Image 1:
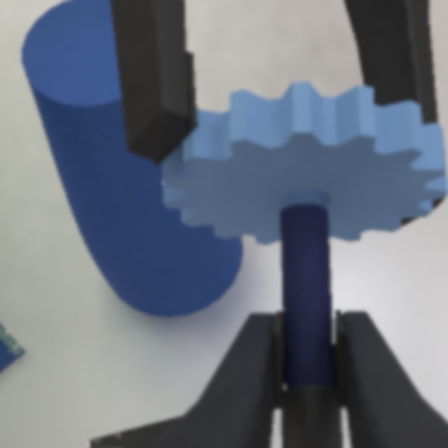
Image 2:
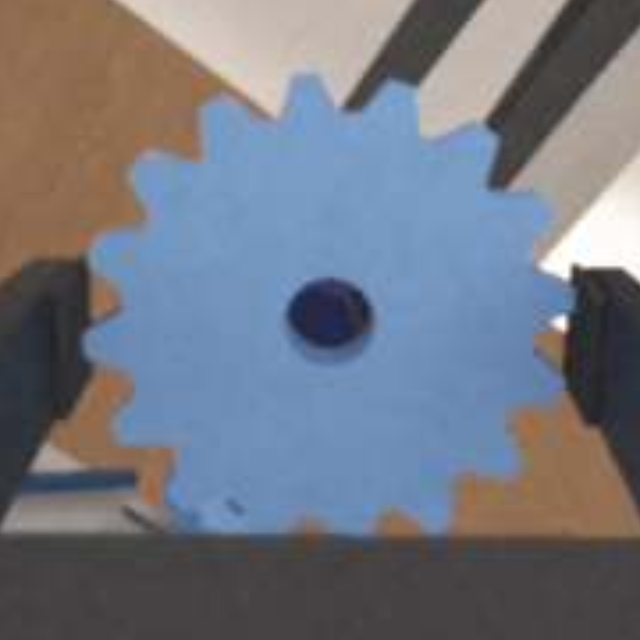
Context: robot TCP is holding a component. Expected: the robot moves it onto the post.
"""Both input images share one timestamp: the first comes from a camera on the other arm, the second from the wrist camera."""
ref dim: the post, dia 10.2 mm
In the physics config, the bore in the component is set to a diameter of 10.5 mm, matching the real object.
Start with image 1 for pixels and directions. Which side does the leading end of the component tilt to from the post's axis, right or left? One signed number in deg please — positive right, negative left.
0.0
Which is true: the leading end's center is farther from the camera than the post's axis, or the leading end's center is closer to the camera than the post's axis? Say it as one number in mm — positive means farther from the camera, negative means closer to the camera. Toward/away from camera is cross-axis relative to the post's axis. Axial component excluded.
-4
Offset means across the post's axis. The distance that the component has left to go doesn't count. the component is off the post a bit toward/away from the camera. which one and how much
toward, 4 mm
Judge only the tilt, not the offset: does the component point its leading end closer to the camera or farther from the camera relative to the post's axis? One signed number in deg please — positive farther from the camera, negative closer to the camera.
0.0
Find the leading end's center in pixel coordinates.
[306, 199]
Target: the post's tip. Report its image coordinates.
[304, 212]
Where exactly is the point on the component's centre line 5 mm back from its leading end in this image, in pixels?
[305, 176]
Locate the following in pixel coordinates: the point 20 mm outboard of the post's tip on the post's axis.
[300, 123]
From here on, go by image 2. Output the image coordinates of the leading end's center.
[329, 307]
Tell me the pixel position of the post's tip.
[314, 330]
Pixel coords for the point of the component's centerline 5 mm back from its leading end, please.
[329, 315]
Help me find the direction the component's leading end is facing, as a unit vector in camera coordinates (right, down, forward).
[-0.02, -0.17, 0.99]
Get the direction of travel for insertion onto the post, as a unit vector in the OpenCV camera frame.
[-0.02, -0.17, 0.99]
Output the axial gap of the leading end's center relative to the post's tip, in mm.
1 mm
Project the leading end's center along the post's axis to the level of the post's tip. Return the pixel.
[329, 305]
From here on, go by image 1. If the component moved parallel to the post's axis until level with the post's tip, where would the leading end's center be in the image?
[306, 206]
